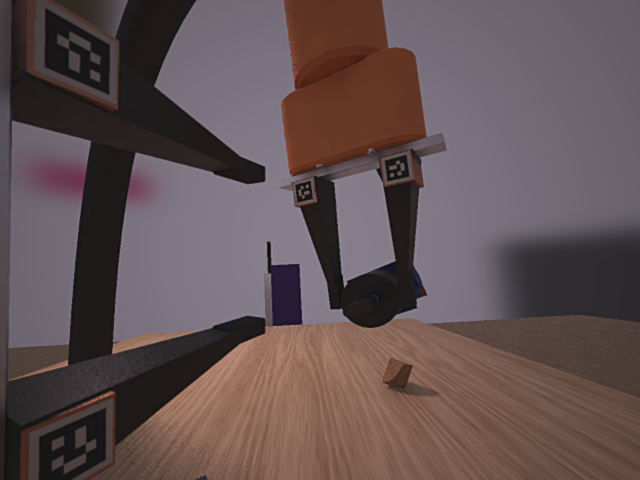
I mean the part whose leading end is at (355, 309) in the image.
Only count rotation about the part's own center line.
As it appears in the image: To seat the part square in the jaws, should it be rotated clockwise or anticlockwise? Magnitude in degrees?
17° clockwise

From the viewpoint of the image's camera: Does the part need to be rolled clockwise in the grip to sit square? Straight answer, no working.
Yes

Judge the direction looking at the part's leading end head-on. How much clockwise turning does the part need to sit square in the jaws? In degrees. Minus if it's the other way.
17
